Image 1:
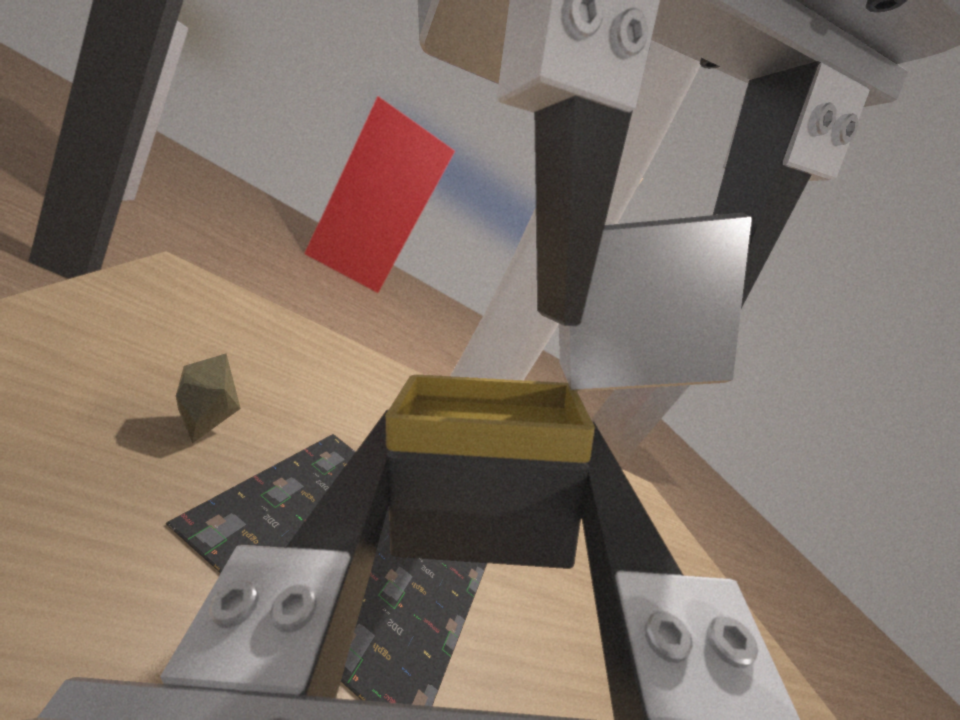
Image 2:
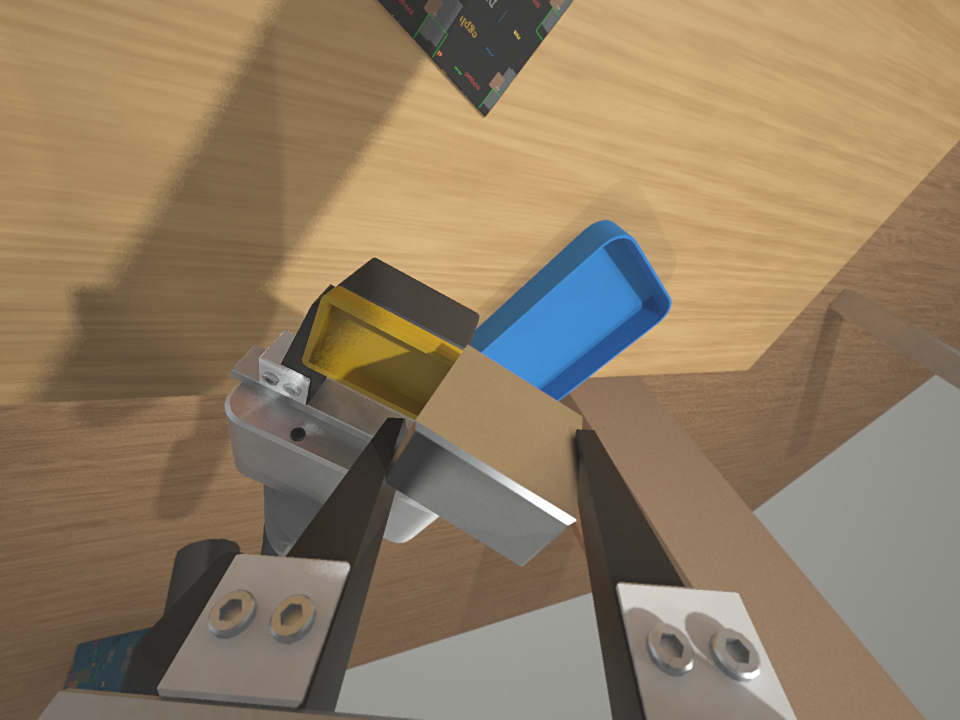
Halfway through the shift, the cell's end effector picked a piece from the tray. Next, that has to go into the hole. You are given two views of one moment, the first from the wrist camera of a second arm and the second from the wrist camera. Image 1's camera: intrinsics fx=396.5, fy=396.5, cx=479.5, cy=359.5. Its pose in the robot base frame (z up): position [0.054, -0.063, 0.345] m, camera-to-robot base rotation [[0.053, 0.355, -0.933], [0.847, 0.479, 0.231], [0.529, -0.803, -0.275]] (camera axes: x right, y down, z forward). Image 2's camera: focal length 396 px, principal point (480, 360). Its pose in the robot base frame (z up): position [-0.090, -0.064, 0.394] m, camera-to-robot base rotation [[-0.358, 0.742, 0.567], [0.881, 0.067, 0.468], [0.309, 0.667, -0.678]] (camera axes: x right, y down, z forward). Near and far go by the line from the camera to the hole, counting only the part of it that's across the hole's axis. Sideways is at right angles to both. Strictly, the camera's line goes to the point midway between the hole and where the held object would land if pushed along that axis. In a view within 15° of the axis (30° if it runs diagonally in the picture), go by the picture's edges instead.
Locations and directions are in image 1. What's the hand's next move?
Tilt the piece's rear end 7 deg right, pivoting on its leading end. Shift the piece 0.0304 m left and 0.0168 m closer to the camera. Then push it straight in.

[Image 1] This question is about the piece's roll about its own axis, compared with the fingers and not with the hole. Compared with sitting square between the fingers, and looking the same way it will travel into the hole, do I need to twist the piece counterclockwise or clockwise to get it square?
counterclockwise

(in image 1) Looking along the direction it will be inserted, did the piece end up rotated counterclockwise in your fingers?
No

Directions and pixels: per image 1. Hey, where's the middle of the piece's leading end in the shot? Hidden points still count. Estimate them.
(636, 374)

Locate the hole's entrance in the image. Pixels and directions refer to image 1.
(490, 398)

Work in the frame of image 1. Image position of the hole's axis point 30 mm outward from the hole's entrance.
(498, 249)

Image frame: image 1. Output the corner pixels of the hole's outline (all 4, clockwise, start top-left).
(416, 376), (566, 385), (584, 425), (395, 414)

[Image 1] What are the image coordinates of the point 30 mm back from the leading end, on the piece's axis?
(641, 238)

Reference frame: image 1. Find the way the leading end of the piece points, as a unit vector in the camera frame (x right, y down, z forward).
[0.09, 0.95, 0.30]

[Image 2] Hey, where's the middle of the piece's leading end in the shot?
(507, 403)

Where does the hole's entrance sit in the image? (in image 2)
(379, 365)

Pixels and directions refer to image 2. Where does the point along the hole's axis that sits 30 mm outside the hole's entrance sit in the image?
(325, 443)

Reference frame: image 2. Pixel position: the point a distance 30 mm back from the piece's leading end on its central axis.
(475, 489)

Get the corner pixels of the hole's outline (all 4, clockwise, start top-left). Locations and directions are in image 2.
(327, 302), (454, 368), (424, 419), (308, 361)

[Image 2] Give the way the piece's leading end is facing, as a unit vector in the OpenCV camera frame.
[0.26, -0.45, 0.86]

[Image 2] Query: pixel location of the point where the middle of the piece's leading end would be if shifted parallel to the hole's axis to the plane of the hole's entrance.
(508, 395)

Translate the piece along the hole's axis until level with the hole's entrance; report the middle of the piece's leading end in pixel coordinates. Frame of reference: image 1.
(634, 388)
